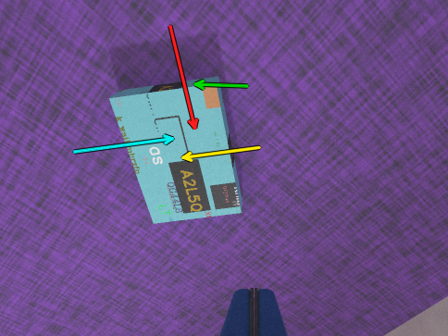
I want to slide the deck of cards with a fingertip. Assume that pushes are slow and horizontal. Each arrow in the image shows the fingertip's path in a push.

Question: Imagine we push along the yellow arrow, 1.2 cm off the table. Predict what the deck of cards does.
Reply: It slides along with almost no turn.
